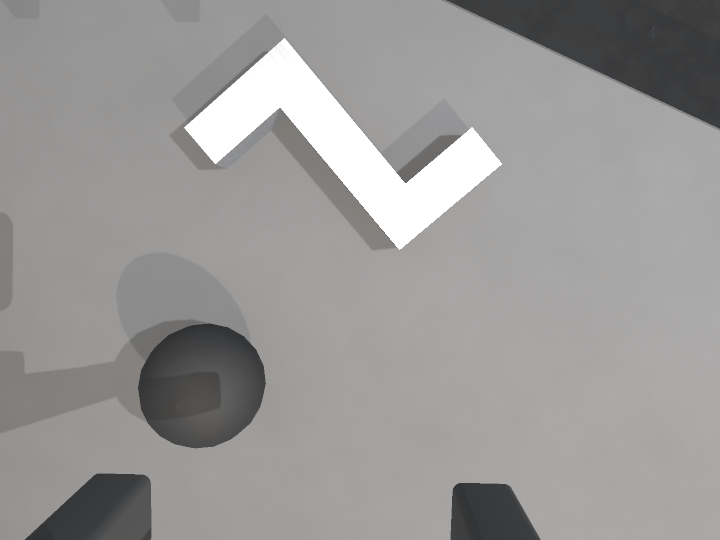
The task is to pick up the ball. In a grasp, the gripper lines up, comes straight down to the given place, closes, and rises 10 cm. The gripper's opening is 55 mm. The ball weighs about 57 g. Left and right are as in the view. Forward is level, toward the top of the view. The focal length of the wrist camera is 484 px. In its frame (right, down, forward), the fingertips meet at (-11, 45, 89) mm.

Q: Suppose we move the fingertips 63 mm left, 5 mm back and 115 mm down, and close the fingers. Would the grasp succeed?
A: No

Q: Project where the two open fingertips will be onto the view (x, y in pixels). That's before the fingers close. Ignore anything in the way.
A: (122, 360) and (252, 363)

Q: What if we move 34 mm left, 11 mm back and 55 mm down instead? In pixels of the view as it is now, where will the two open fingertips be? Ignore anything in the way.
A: (118, 436) and (302, 441)

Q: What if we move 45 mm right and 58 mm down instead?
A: (384, 398) and (566, 403)

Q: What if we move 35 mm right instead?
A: (344, 509) and (644, 516)

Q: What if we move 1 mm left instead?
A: (148, 508) and (447, 516)

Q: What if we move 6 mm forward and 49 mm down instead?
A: (226, 389) and (419, 394)

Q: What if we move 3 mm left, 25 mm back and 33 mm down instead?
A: (201, 526) and (416, 532)

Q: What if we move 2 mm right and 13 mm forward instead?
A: (161, 438) and (464, 446)
